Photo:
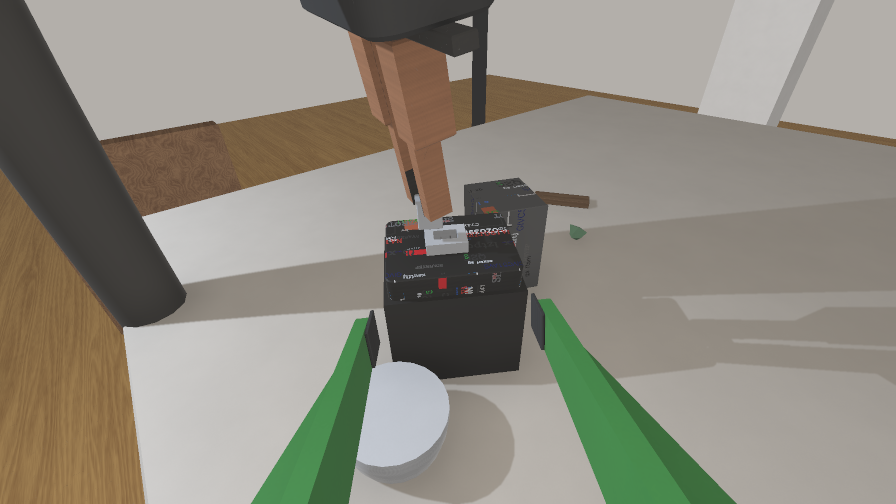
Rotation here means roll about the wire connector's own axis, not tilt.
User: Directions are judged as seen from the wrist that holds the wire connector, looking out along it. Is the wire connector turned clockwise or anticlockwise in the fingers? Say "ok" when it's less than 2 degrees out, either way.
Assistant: Clockwise

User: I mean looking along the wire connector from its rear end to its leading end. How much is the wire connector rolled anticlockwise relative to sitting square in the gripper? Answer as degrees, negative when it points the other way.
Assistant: -25

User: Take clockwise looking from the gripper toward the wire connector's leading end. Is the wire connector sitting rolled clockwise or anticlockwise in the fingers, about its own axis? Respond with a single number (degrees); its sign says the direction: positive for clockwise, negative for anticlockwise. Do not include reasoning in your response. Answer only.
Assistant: 25
